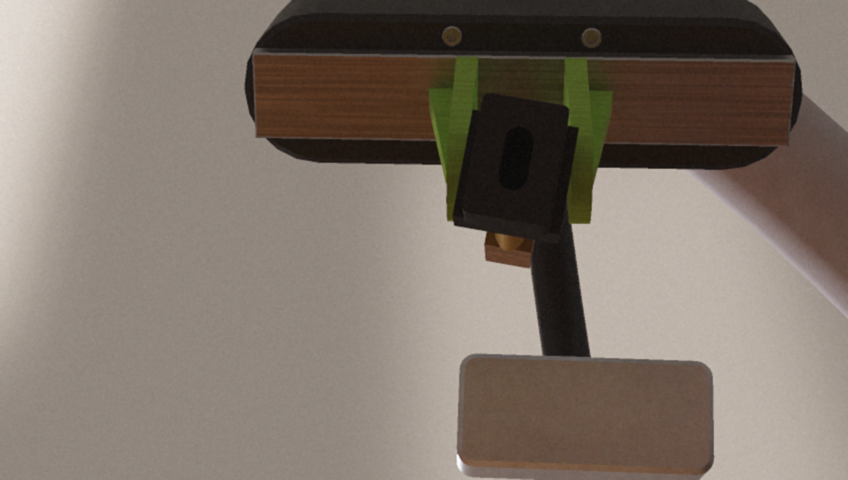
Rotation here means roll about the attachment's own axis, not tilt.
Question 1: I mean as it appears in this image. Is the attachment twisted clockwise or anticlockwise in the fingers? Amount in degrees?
clockwise, 9.0°
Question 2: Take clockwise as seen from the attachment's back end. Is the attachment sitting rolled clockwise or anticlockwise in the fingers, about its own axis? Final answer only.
anticlockwise
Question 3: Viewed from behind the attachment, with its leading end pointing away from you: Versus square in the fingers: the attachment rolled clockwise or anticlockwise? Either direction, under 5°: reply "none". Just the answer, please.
anticlockwise
